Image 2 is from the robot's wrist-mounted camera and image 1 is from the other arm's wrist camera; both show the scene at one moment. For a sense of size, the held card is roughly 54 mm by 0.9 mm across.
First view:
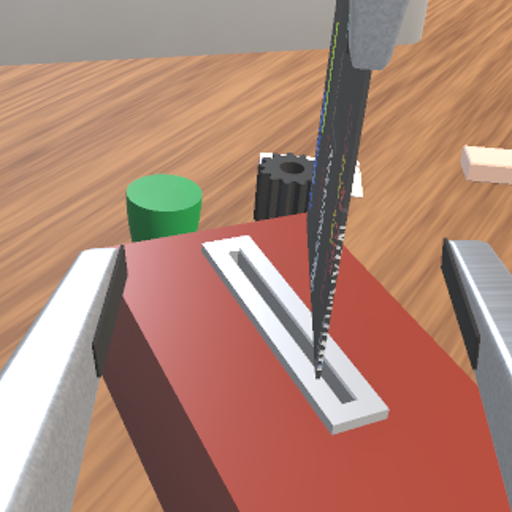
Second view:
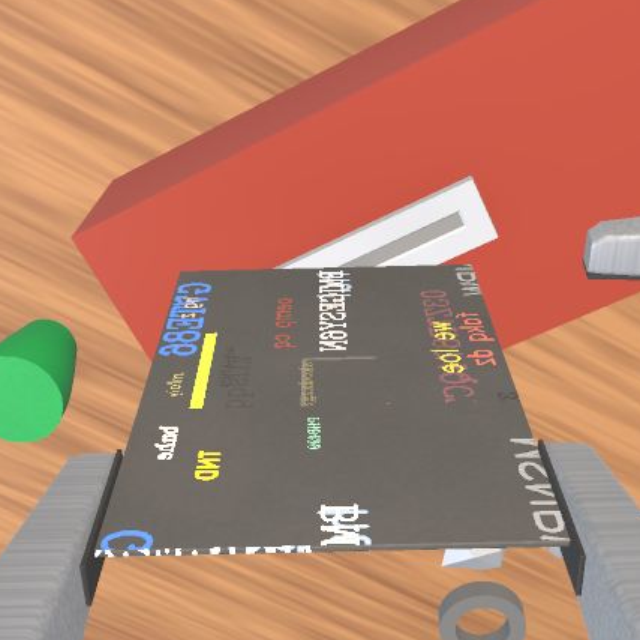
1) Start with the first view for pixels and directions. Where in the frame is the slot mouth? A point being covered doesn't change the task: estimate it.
[284, 316]
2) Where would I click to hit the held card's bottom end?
[312, 290]
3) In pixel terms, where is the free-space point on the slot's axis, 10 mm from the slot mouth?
[289, 278]
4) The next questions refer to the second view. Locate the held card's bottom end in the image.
[325, 269]
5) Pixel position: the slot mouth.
[328, 280]
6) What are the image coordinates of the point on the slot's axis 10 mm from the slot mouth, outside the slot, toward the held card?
[326, 301]
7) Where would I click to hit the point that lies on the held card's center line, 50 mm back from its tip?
[328, 398]
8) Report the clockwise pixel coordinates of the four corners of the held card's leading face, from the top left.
[187, 270], [463, 264], [463, 268], [188, 275]
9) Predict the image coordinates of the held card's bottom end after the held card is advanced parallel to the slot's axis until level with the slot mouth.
[327, 255]
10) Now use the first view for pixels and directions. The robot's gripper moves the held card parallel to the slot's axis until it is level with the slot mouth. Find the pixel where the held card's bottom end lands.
[308, 317]
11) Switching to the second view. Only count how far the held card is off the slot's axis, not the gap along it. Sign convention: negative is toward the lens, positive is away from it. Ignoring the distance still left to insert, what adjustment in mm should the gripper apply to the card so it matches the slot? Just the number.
5.2
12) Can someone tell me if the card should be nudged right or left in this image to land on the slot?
It should be nudged right.
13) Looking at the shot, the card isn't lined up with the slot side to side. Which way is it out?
Left
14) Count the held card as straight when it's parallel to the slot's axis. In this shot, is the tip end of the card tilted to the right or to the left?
It's tilted to the left.
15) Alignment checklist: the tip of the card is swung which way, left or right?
left
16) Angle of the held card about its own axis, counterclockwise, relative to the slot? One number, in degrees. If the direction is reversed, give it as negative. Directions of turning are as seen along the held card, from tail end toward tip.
-25.6
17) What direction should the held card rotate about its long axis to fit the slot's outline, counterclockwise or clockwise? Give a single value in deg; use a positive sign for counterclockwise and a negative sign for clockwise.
25.6
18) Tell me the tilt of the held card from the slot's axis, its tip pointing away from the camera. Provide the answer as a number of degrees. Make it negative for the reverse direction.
0.5
